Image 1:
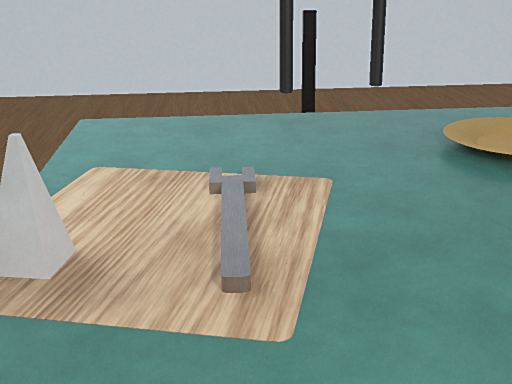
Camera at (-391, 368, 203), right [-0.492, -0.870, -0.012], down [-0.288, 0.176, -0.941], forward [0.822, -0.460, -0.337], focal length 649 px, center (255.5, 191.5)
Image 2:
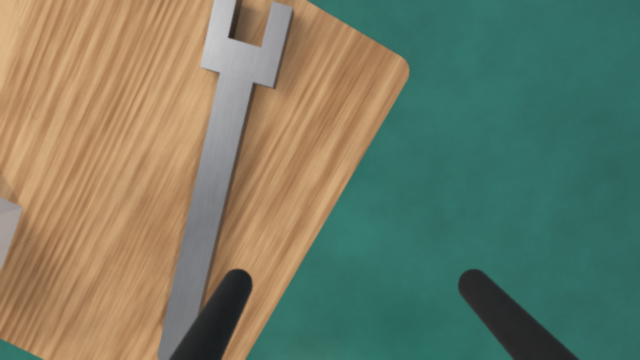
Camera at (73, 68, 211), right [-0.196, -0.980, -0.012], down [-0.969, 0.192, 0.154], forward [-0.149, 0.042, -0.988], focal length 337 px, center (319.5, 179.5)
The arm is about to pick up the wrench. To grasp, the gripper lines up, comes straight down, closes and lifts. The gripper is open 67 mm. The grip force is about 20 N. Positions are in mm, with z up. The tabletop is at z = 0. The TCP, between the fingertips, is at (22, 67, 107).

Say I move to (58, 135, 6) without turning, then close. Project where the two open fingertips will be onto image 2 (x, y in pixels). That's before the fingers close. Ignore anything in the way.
(166, 173) and (275, 173)

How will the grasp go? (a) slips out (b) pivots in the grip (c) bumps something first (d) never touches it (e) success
e
